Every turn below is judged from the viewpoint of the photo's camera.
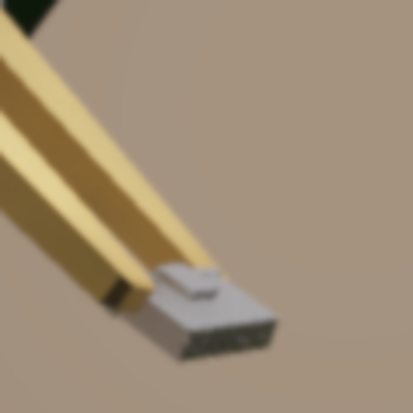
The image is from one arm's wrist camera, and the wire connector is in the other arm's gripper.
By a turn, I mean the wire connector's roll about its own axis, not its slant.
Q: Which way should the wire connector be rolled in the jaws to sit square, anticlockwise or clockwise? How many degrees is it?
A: 17° clockwise
